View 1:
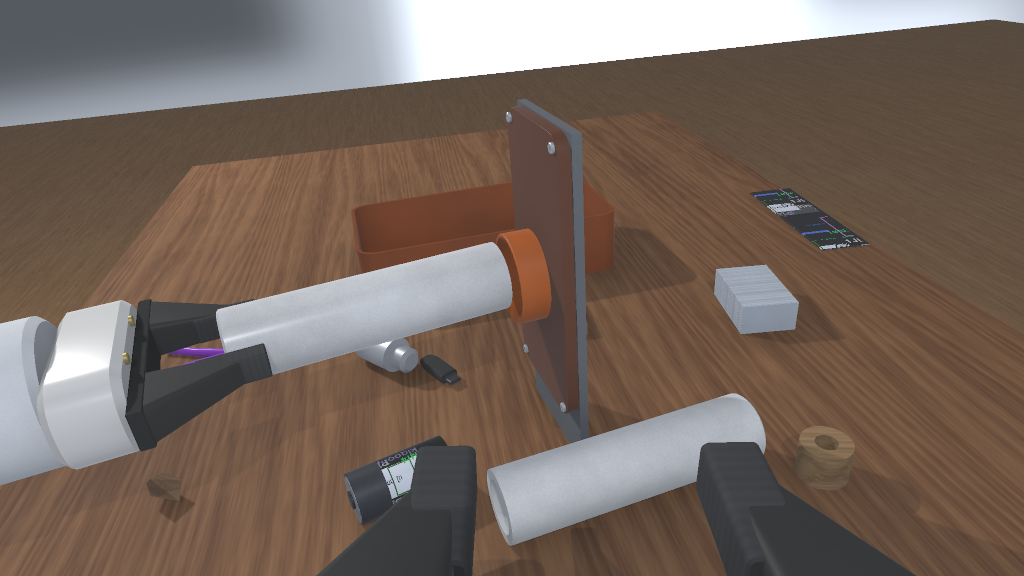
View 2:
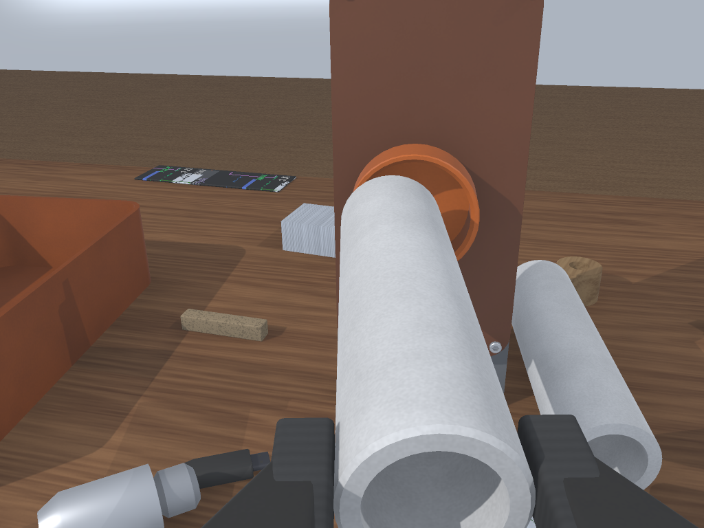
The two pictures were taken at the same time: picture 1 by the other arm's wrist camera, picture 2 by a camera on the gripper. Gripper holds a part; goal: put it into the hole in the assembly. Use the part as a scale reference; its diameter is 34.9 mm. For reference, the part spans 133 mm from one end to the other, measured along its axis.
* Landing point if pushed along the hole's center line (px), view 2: x=391, y=219
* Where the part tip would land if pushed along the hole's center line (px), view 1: x=504, y=274
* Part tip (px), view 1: x=498, y=275
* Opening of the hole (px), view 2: x=413, y=218
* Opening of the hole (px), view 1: x=508, y=279

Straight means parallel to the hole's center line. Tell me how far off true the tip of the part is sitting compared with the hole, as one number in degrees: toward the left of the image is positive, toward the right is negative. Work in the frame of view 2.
6°

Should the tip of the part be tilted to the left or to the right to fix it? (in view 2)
The tip should be tilted to the right.
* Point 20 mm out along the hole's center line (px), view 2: x=412, y=240
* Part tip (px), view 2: x=390, y=223
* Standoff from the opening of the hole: 3.0 mm
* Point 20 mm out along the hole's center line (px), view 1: x=470, y=287

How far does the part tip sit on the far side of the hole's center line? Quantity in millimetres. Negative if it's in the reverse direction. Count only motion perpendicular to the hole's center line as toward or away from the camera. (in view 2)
1.3

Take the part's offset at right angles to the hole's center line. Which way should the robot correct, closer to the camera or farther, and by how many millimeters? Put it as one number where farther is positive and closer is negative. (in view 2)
-1.3 mm
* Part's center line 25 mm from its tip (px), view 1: x=452, y=287
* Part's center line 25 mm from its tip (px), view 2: x=395, y=252

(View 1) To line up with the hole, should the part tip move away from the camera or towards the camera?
Towards
